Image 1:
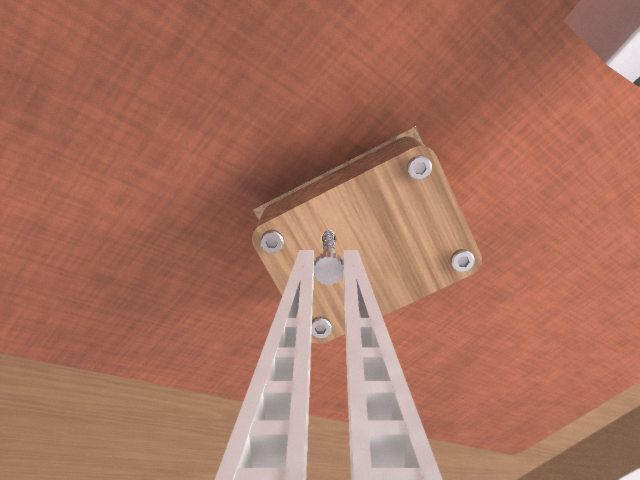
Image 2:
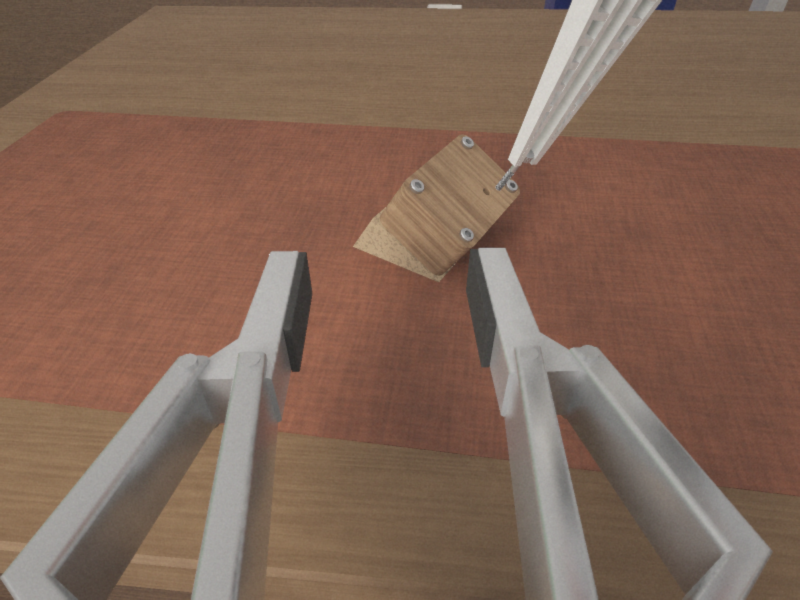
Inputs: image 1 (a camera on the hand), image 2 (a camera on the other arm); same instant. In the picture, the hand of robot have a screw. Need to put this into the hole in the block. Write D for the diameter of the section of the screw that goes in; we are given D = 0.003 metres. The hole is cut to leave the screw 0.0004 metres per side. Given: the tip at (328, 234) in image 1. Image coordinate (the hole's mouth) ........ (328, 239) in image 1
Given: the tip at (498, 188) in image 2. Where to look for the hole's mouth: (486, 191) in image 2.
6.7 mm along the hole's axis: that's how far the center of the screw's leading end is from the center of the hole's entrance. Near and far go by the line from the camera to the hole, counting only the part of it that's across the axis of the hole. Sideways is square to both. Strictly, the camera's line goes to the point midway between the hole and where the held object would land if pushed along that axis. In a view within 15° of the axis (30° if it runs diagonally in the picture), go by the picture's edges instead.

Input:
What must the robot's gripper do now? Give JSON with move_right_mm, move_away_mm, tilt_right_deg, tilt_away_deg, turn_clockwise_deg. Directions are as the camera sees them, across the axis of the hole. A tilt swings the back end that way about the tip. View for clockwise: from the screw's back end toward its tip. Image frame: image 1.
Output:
{"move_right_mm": -0.1, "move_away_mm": 3.1, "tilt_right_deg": 0, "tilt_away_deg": -6, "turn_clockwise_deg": 0}
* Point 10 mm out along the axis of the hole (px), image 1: (328, 249)
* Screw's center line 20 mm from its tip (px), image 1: (328, 265)
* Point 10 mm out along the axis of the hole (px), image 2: (499, 178)
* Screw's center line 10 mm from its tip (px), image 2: (510, 173)
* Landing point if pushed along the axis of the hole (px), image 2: (489, 196)
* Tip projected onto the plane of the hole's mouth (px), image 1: (328, 228)

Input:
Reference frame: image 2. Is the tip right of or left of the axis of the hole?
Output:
Right

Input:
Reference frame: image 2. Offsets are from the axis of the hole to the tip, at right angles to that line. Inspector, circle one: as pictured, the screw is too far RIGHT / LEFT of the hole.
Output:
Right

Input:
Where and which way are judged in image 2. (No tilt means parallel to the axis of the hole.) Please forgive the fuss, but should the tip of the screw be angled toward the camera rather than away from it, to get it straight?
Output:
No
